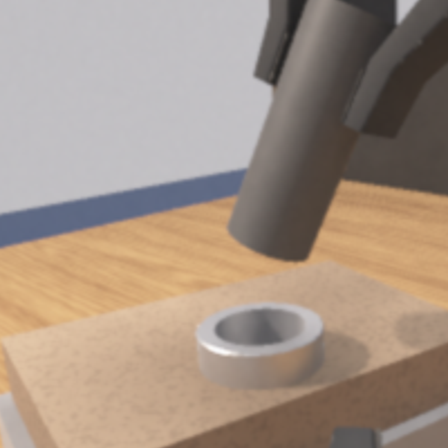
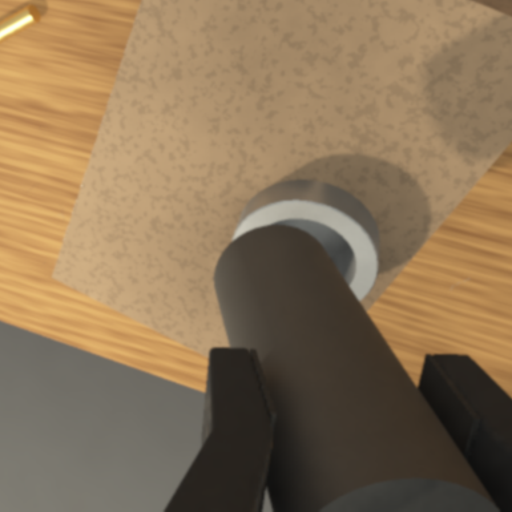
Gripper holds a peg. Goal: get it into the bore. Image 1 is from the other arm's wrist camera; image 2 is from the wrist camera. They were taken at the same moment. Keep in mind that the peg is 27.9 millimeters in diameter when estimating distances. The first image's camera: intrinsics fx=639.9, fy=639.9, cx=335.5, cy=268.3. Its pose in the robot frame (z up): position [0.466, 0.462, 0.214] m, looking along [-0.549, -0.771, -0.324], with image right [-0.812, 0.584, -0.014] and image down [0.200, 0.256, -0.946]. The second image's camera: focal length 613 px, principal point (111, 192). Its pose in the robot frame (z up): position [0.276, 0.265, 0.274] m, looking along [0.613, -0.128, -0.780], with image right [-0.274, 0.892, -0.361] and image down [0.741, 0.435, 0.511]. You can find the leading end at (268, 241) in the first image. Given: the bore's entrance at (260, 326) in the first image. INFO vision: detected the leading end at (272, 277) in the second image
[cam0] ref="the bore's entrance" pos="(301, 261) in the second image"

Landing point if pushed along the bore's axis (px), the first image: (271, 309)
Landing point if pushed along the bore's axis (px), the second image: (285, 223)
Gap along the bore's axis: 23.7 mm
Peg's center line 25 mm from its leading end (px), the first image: (296, 169)
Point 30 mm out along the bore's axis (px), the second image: (286, 337)

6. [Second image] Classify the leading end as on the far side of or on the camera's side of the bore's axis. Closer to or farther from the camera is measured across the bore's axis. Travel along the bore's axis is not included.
Camera's side

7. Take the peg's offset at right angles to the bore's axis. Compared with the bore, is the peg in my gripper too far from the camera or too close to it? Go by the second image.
It's too close to the camera.
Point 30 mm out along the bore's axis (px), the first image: (255, 233)
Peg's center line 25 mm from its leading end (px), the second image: (299, 338)
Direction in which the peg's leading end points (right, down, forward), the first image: [-0.38, 0.86, 0.33]

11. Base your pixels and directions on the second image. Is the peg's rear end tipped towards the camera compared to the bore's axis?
Yes

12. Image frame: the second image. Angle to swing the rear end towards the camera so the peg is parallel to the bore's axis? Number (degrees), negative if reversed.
-13

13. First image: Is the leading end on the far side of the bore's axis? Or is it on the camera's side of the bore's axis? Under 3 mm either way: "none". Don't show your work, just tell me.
Far side

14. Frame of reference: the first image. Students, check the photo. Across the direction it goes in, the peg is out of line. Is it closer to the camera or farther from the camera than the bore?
Farther
